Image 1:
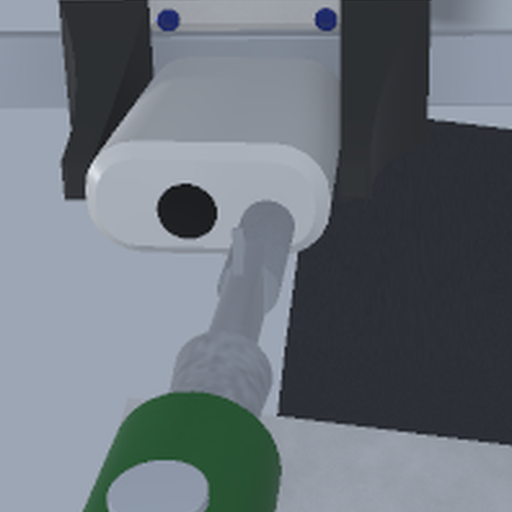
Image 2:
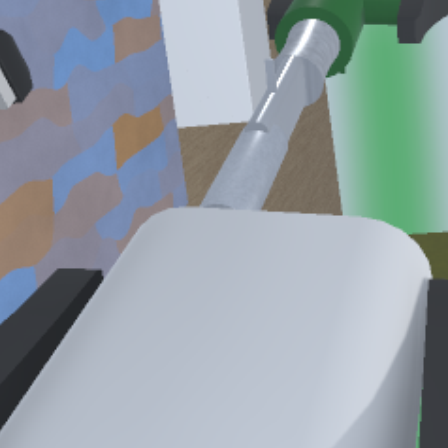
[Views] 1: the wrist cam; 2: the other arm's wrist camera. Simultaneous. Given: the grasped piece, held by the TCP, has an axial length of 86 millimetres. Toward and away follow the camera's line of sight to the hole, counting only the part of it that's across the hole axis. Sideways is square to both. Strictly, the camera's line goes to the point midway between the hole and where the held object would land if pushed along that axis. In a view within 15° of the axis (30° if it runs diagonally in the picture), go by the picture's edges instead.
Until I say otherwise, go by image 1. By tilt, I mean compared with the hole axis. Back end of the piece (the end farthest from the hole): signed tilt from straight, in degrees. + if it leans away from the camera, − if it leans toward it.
-2°
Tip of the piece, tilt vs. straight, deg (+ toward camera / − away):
-2°
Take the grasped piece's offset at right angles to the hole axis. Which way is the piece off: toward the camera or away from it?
Toward the camera, 6 mm.
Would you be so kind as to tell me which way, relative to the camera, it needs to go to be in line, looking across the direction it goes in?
Away from the camera
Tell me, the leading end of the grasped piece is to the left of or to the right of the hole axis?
Right
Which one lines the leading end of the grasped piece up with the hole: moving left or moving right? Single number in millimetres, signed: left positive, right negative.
12
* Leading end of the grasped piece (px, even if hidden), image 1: (267, 224)
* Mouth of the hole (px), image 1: (187, 211)
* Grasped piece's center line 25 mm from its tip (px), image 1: (243, 305)
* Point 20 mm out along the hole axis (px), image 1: (159, 273)
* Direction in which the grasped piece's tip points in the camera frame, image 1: [0.07, -0.31, 0.95]
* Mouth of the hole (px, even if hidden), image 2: (306, 273)
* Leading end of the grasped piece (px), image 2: (221, 226)
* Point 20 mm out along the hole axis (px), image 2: (336, 182)
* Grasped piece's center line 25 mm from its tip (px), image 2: (271, 128)
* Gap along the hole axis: 6 mm
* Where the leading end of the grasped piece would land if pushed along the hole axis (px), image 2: (204, 258)
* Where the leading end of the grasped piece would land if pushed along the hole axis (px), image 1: (272, 206)
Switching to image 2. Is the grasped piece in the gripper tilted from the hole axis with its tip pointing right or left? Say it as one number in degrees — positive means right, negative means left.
1
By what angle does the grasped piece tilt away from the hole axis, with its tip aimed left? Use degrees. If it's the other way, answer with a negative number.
-1
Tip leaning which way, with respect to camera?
Away from the camera.
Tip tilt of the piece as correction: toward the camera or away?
As correction, the tip should be tilted 2° toward the camera.
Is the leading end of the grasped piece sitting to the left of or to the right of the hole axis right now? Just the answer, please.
Left
